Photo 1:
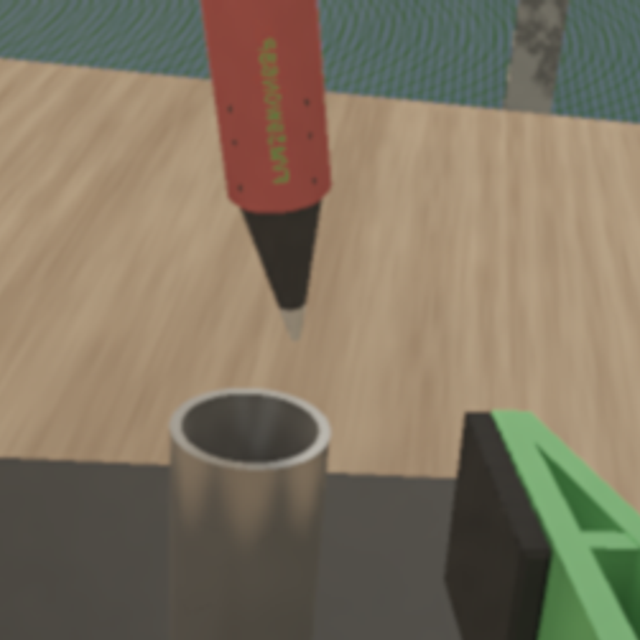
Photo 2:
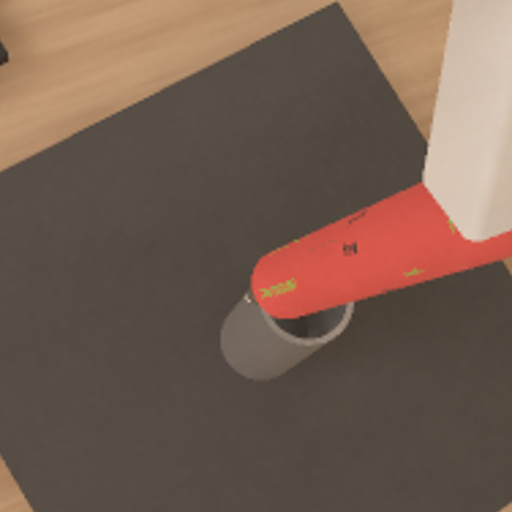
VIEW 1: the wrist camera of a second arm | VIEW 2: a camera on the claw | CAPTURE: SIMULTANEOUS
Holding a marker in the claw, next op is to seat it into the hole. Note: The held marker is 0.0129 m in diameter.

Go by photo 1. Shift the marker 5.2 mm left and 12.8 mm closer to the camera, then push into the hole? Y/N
No. Tilt the marker's tail end 9° right and 4° farther from the camera, pivoting on its leading end. Then make that move, and push it straight in.
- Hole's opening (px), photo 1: (250, 426)
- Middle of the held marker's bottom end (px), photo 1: (295, 338)
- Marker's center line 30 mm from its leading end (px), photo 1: (271, 115)
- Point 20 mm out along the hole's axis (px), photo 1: (256, 279)
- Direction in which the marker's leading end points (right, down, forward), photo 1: [0.08, 0.74, 0.67]
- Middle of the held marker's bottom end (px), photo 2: (247, 297)
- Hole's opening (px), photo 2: (306, 297)
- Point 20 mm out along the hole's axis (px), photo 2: (331, 274)
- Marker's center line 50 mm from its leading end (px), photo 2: (350, 259)
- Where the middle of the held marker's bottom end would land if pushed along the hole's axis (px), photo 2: (242, 304)
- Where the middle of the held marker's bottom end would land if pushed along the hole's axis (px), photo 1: (293, 381)
